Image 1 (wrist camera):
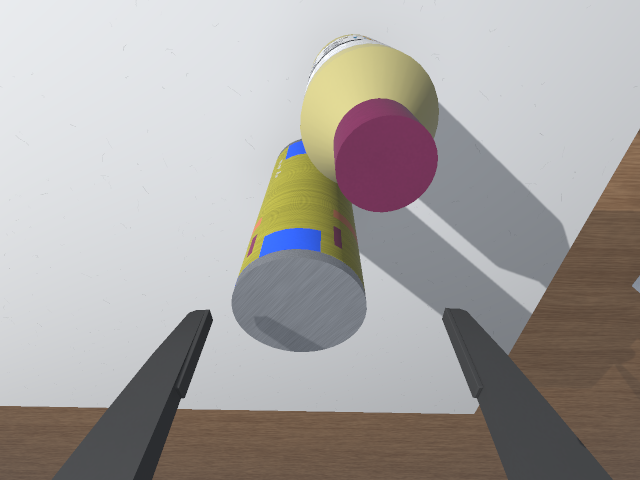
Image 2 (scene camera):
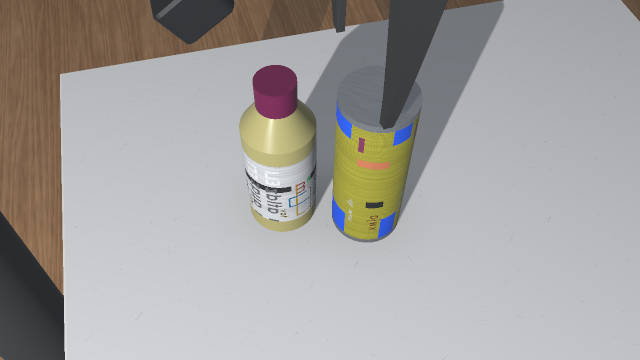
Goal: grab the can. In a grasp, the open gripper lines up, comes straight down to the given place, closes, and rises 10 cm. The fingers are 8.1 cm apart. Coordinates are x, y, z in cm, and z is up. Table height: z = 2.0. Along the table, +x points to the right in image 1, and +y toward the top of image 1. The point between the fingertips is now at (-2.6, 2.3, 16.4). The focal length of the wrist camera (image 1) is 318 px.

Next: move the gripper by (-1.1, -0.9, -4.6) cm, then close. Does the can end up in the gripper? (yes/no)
yes

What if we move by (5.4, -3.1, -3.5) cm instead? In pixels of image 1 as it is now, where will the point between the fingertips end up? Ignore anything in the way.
(434, 303)

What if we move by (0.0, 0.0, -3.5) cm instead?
(326, 253)
